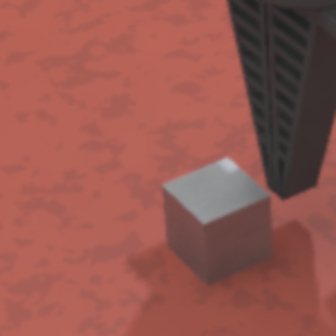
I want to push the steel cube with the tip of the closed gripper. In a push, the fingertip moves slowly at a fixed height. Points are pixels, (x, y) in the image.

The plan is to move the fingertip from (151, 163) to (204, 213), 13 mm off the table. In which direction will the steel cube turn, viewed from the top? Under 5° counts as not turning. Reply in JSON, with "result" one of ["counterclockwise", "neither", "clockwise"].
{"result": "neither"}
